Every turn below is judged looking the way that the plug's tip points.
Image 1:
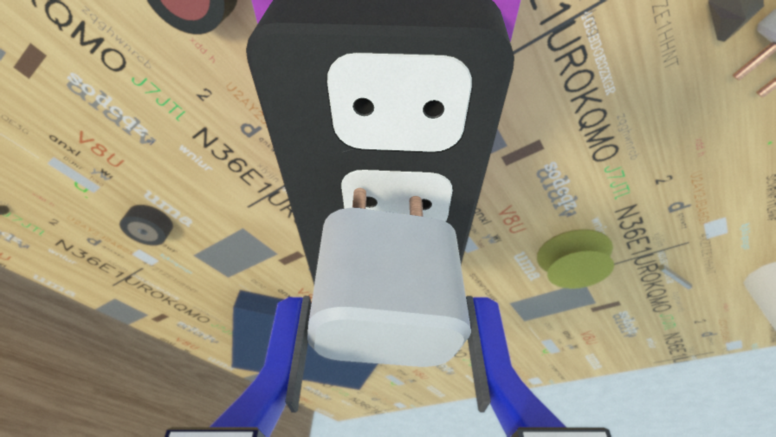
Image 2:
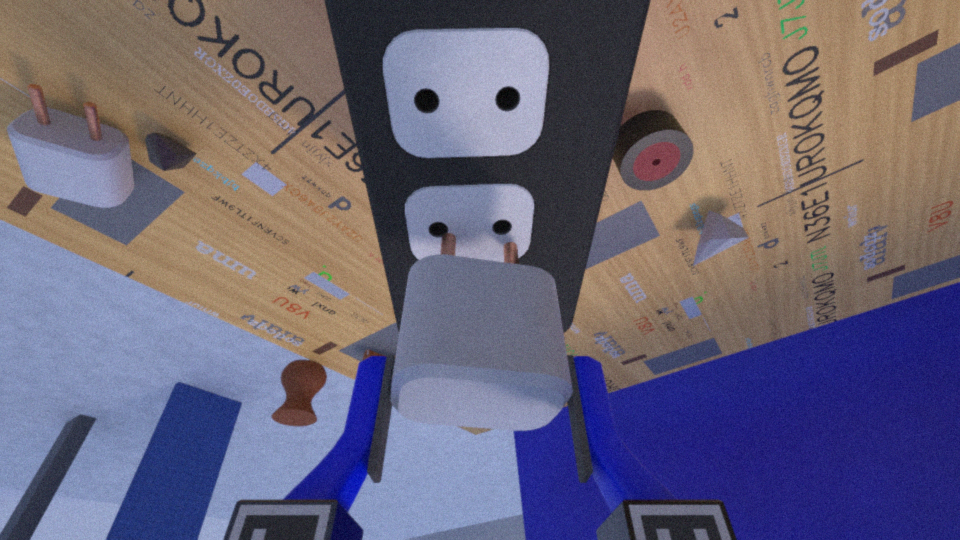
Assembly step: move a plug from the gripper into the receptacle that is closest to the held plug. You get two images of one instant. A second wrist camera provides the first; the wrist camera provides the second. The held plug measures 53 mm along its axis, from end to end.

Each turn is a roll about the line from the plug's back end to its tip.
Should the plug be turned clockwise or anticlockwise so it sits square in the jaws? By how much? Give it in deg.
Anticlockwise, 11°
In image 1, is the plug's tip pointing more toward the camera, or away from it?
Away
